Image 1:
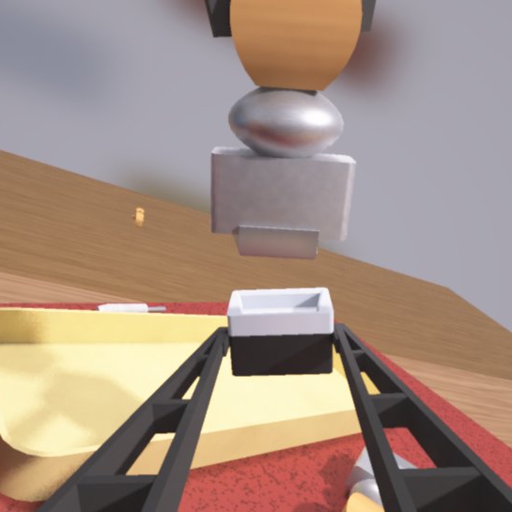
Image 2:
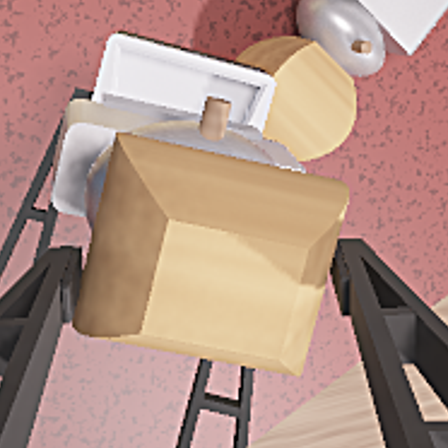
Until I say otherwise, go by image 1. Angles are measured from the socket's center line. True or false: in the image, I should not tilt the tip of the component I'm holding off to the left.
True
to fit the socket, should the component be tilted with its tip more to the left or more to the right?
right
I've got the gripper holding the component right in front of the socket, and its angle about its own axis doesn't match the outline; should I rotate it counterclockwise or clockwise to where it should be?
Rotate it 2° clockwise.
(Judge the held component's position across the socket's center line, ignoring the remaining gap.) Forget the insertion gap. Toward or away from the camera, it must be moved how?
Away from the camera
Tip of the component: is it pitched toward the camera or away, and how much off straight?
Away, 3°
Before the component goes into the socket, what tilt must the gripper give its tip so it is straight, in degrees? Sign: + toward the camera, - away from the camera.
+3°
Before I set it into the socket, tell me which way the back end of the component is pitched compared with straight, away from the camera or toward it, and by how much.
Toward the camera by 3°
